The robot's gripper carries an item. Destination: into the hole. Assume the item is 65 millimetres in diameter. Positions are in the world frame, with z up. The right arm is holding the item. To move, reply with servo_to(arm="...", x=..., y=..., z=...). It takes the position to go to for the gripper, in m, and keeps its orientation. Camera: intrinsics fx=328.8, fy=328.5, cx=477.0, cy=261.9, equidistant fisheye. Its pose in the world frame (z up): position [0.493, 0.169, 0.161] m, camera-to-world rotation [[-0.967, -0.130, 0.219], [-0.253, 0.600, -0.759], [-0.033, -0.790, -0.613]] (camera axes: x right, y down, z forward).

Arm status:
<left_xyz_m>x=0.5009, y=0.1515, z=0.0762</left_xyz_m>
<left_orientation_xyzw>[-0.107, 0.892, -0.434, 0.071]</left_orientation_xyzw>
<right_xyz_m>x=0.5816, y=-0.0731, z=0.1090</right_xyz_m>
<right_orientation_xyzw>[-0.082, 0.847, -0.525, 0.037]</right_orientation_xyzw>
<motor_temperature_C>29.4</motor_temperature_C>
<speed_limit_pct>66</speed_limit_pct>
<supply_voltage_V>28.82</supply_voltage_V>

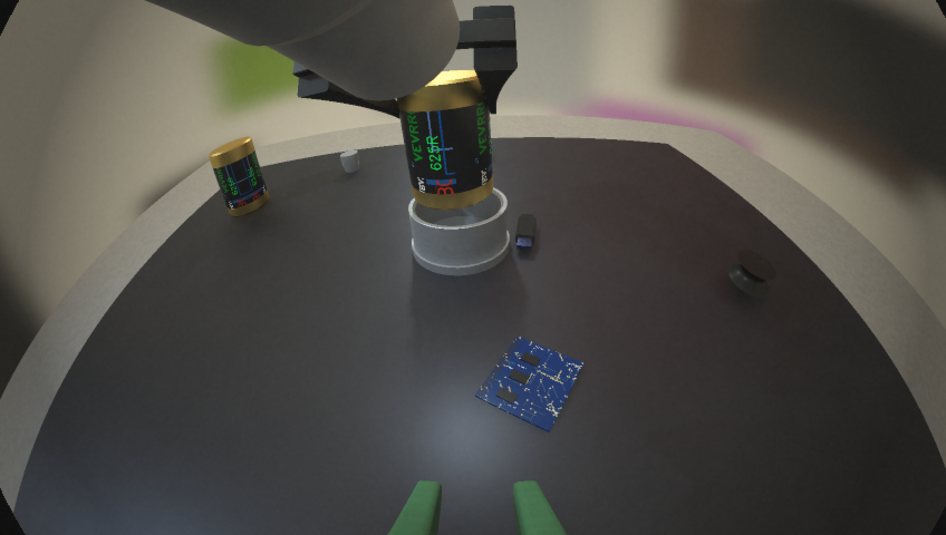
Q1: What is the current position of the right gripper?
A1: x=0.5816, y=-0.0731, z=0.1090
